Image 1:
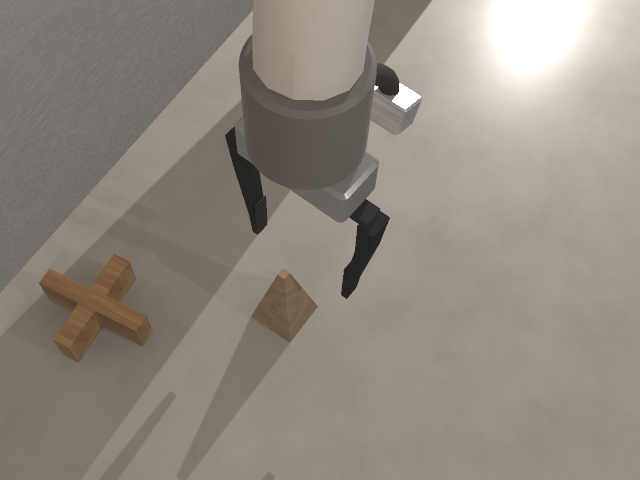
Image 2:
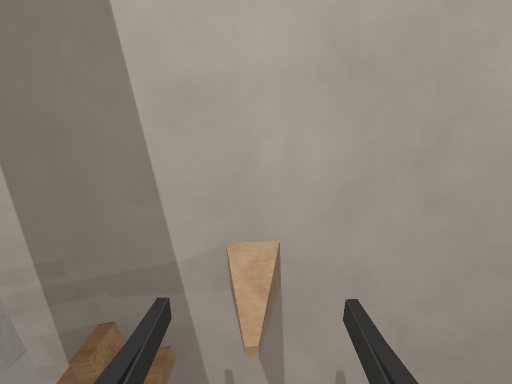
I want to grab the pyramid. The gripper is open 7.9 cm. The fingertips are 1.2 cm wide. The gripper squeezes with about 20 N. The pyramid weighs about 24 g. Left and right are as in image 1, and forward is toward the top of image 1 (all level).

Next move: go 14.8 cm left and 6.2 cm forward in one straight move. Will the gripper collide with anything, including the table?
Yes.
